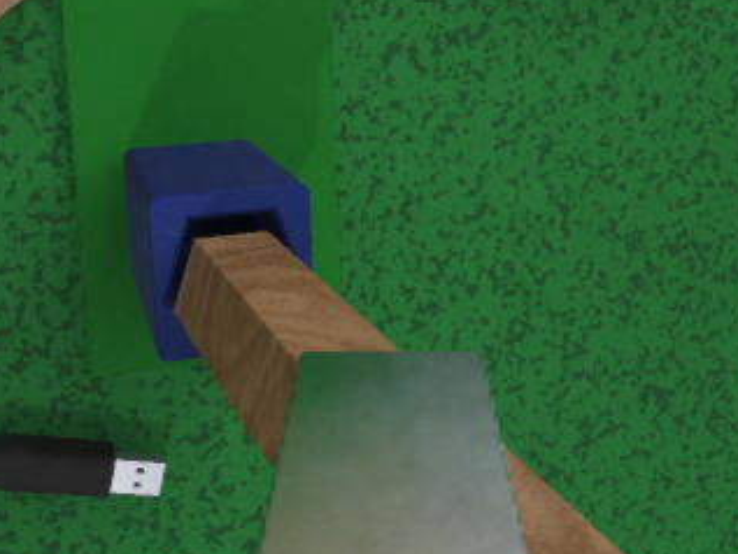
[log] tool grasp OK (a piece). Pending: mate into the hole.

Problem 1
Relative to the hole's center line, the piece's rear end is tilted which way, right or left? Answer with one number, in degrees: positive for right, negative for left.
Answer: 4.6
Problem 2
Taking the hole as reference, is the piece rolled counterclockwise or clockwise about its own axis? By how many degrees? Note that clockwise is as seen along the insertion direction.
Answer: clockwise, 1.3°
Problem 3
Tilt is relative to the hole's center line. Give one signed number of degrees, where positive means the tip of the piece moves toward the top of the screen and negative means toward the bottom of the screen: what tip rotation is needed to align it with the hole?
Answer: -2.0
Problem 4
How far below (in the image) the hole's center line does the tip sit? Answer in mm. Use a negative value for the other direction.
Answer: 1.5
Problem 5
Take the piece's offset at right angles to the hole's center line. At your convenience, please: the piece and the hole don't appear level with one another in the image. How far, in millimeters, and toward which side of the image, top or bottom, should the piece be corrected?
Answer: Toward the top, 1.5 mm
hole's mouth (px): x=234, y=272
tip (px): x=232, y=284
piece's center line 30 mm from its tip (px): x=281, y=342
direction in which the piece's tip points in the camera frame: [-0.39, -0.19, 0.90]
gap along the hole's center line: 2.6 mm
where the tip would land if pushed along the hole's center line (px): x=230, y=280
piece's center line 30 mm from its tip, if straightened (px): x=266, y=338
